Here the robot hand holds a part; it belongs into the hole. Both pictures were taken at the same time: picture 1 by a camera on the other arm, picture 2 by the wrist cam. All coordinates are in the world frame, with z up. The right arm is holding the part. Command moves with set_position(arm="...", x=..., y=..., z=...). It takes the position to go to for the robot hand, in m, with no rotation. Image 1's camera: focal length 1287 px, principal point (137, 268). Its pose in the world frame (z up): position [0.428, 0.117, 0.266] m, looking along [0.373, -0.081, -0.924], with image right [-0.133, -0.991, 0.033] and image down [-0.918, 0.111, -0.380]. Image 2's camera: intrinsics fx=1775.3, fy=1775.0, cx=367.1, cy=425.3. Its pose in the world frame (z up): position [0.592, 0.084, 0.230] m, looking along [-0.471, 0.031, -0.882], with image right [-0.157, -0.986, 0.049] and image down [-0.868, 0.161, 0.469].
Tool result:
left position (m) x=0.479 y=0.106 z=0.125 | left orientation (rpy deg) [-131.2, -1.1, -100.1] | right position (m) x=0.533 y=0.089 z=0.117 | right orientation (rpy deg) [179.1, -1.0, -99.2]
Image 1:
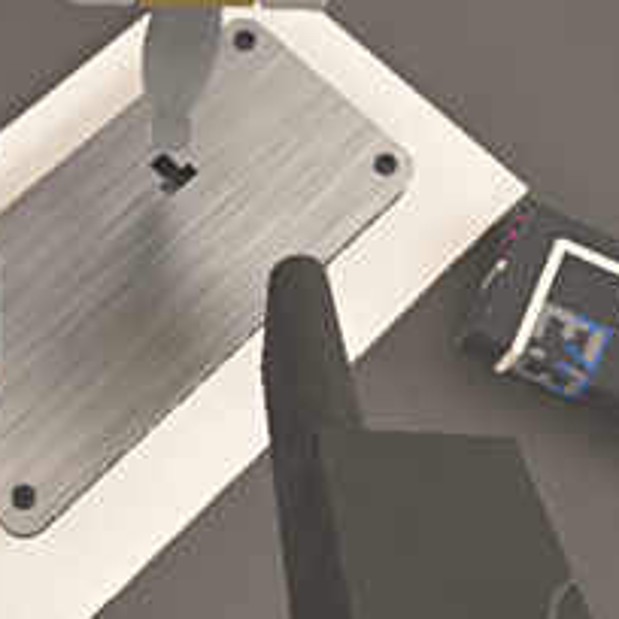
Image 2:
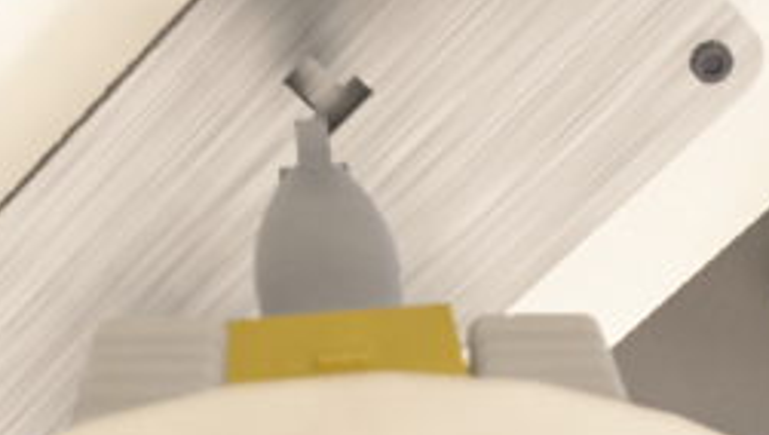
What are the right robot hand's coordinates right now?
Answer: x=0.533 y=0.089 z=0.117
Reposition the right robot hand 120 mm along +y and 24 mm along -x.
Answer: set_position(arm="right", x=0.509, y=0.209, z=0.117)
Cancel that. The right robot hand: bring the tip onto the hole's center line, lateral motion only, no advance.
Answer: set_position(arm="right", x=0.533, y=0.087, z=0.117)
